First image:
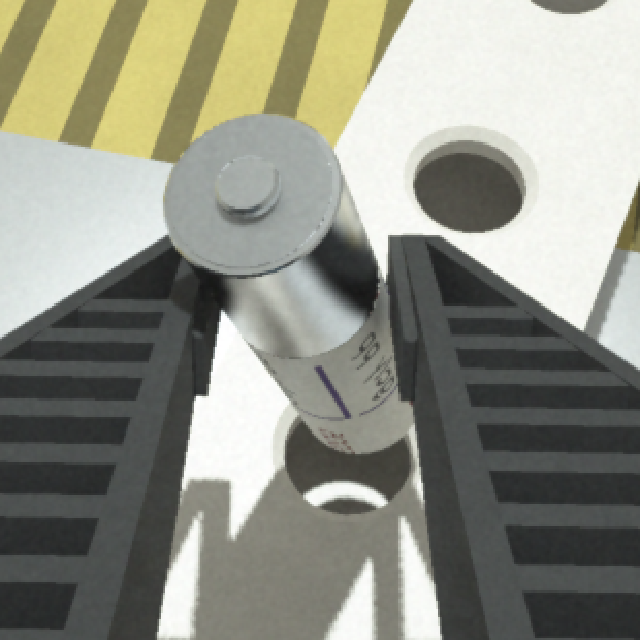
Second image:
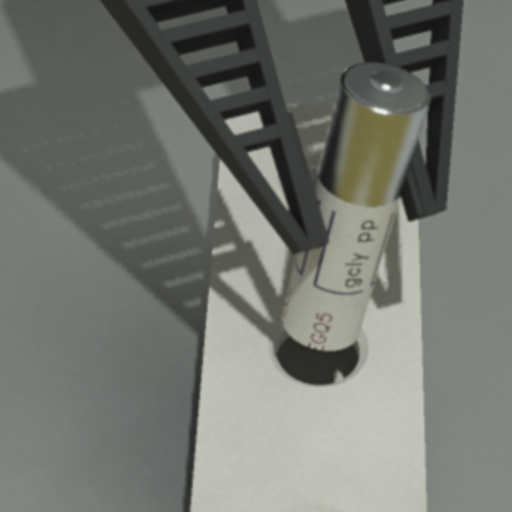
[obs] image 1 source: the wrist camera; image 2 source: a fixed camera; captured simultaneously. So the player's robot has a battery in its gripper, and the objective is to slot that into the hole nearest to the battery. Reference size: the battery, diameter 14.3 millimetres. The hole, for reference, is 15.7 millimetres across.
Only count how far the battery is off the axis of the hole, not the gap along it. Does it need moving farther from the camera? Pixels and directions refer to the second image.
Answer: Yes.
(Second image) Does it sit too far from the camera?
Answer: No.
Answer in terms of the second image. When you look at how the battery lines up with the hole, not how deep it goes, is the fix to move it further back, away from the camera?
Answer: Yes
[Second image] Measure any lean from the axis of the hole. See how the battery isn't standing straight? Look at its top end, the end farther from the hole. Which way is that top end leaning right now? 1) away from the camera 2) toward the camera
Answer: 1
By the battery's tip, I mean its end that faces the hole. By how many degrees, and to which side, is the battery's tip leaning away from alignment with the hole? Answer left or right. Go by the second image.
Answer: 9 degrees, left
